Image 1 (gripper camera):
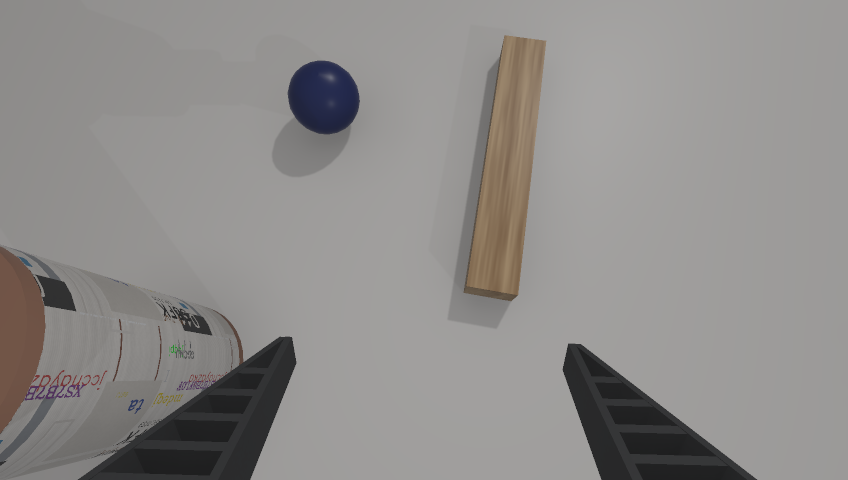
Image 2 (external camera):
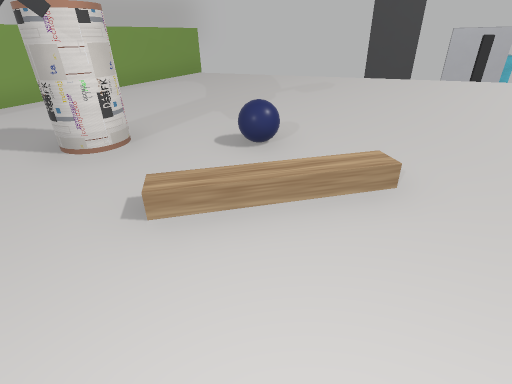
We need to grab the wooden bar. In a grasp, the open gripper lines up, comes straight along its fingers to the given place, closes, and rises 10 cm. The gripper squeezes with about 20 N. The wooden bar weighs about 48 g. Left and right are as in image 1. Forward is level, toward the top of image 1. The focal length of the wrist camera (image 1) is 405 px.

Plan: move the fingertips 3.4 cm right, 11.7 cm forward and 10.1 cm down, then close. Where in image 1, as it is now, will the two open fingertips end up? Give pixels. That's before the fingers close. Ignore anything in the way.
[424, 156] and [546, 158]

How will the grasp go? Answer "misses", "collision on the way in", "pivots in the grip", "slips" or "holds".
holds
